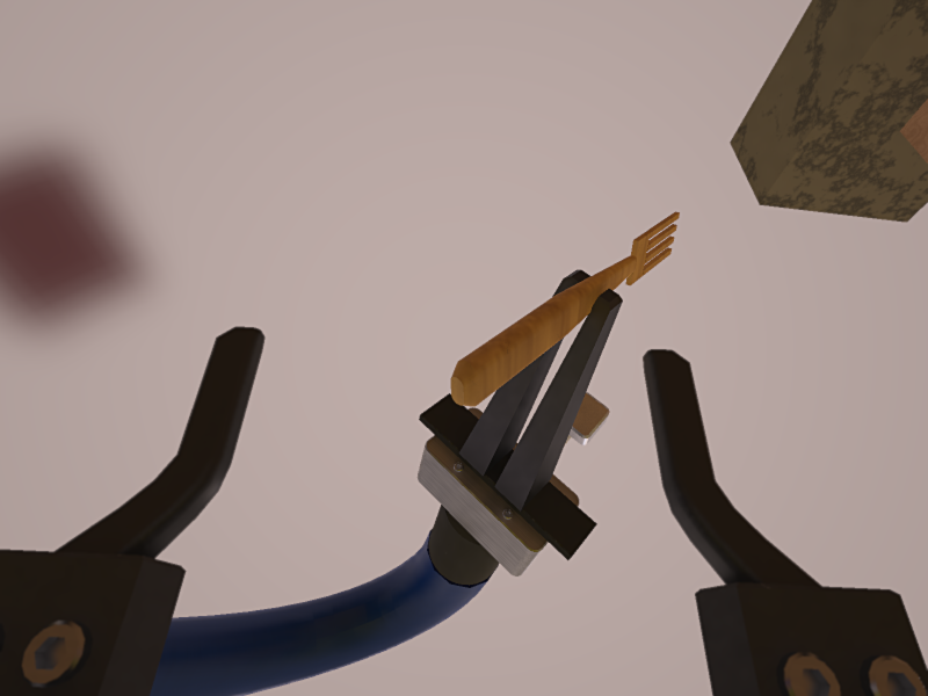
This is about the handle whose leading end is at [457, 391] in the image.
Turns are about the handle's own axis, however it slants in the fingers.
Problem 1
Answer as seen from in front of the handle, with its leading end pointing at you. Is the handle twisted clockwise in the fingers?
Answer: no
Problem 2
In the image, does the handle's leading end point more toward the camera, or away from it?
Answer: toward
